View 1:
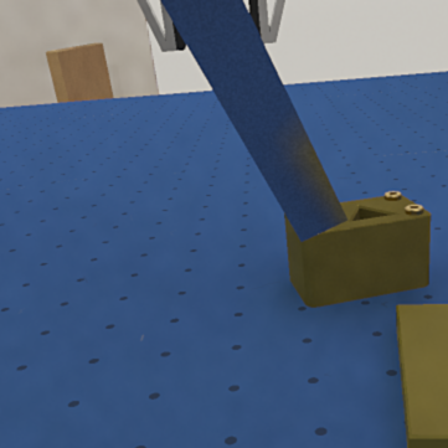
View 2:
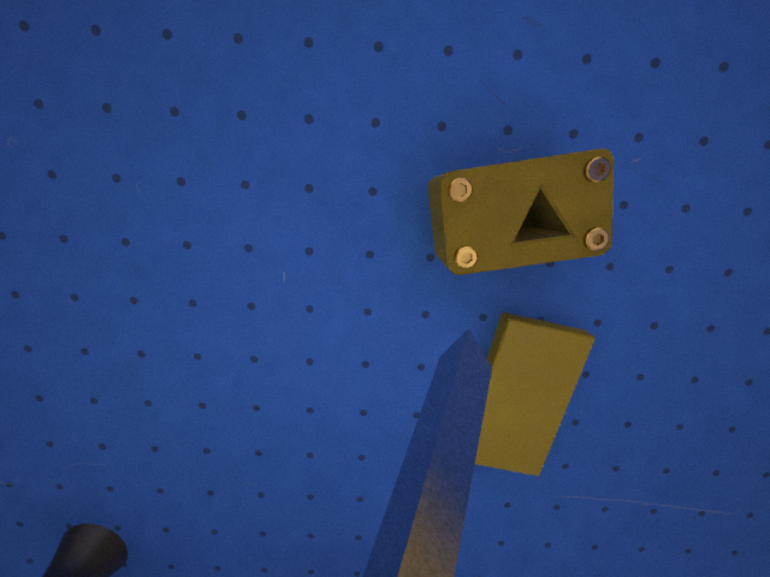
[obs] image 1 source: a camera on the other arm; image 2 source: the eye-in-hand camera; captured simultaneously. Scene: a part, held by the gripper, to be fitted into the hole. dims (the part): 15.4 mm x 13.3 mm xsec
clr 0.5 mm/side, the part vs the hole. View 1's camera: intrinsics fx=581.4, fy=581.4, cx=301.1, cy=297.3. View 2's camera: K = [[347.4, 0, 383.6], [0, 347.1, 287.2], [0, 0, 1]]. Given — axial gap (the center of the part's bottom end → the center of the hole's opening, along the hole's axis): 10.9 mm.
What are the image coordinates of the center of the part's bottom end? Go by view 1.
[321, 222]
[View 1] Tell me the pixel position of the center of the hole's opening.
[368, 213]
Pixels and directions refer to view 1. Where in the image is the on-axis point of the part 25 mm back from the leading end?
[288, 159]
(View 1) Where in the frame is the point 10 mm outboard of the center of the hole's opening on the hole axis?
[367, 186]
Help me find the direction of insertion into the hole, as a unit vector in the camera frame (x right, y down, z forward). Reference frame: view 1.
[0.07, 0.89, 0.44]
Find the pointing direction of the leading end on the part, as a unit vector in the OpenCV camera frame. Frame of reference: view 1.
[0.38, 0.59, 0.71]
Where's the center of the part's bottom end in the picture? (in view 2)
[466, 351]
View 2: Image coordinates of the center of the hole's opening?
[542, 222]
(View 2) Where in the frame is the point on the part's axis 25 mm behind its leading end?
[446, 424]
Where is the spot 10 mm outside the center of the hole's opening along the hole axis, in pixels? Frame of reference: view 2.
[558, 225]
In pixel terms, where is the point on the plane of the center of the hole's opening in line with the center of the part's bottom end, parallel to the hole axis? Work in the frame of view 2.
[458, 336]
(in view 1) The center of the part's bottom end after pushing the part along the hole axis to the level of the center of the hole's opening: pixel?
[323, 255]
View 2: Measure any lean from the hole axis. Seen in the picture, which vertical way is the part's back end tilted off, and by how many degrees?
Down, 19.9°
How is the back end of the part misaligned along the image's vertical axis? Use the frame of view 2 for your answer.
Tilted down
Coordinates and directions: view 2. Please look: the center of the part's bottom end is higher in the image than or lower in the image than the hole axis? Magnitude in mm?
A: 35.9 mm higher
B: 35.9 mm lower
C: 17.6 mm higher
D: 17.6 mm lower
B
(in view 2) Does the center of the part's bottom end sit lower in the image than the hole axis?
Yes
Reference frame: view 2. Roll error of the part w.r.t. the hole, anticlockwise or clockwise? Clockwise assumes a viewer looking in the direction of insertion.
Clockwise
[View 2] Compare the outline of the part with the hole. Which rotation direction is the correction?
Counterclockwise
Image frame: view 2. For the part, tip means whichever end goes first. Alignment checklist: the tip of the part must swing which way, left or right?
left
